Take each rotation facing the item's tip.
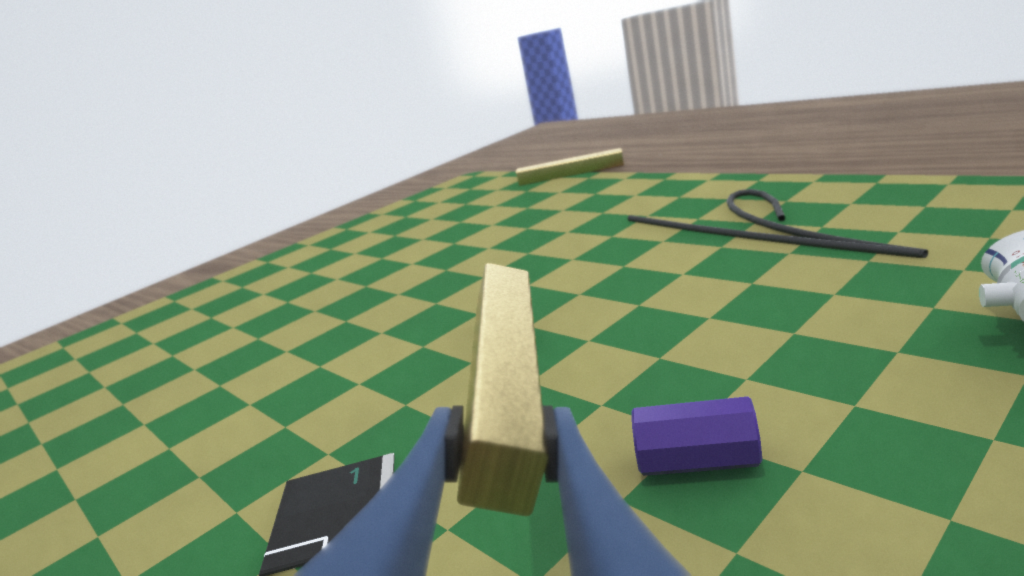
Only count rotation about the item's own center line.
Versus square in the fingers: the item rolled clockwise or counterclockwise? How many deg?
counterclockwise, 12°
